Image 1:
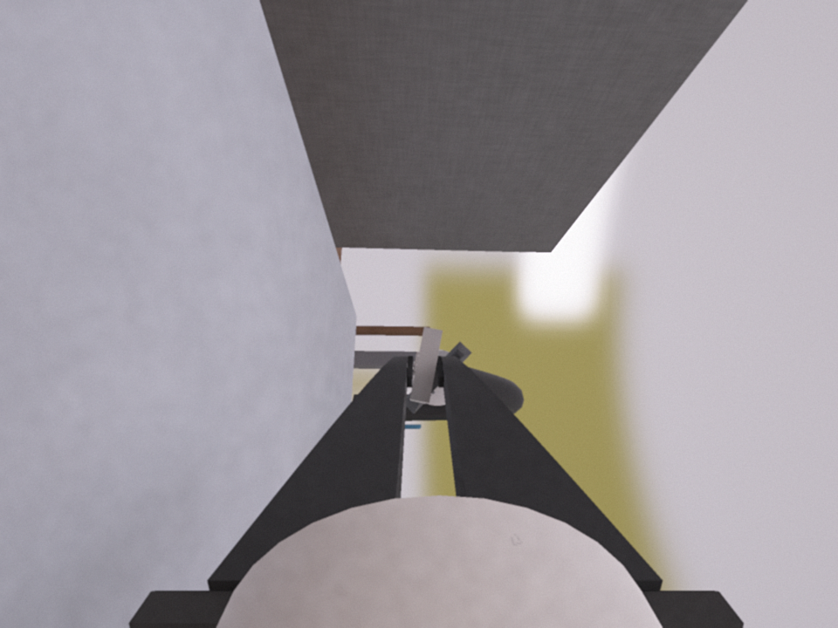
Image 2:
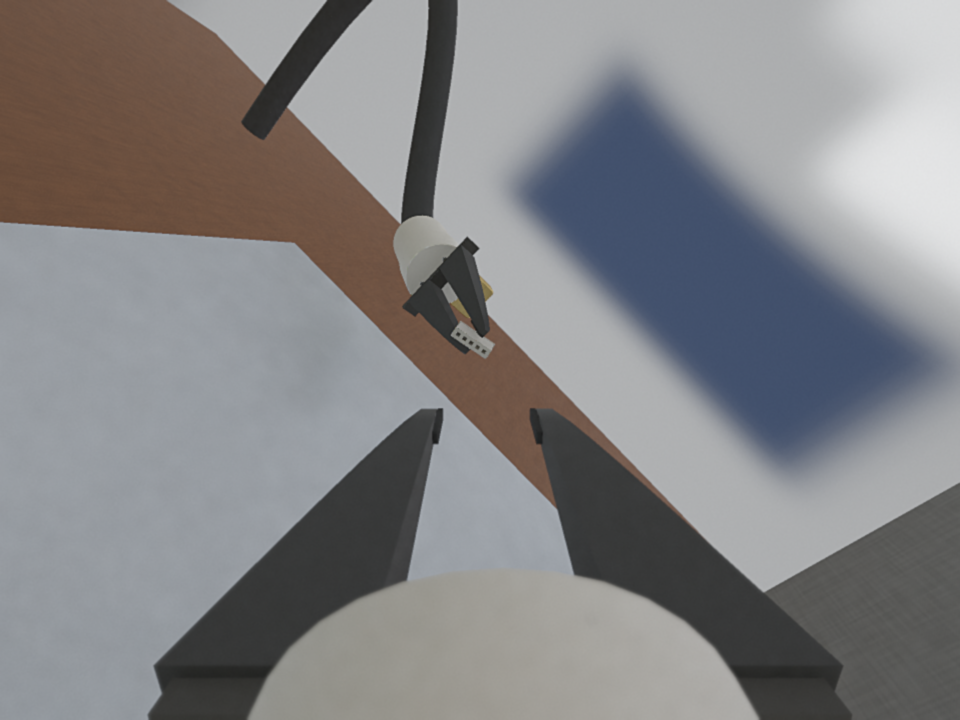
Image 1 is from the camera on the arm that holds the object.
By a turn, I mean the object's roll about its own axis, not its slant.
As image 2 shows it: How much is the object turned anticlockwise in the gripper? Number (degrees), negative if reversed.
11.2
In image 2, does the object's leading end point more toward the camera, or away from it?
Toward
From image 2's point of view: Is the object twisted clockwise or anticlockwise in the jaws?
Anticlockwise
